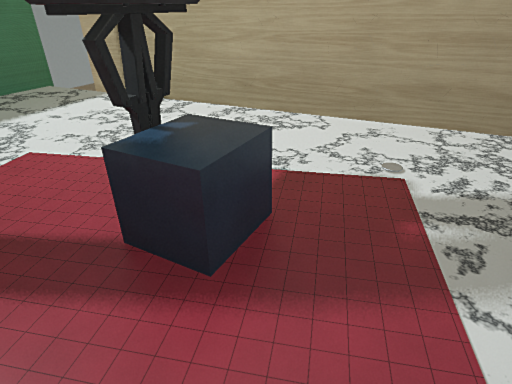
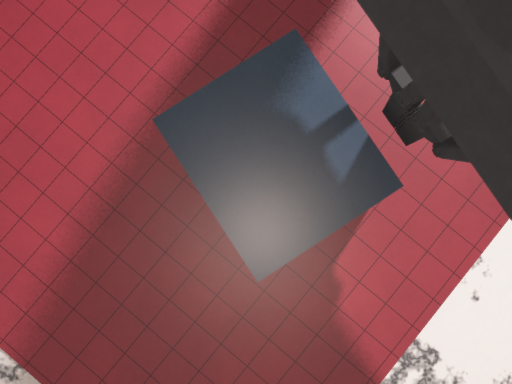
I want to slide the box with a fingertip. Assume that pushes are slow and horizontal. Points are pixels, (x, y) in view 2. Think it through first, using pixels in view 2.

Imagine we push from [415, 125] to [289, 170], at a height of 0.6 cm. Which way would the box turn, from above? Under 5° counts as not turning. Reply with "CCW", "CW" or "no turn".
Center of mass: [274, 165]
Looking along the push, its line passes 0.1 cm left of the center of mass.
That leaves almost no lever to turn it.
Answer: no turn
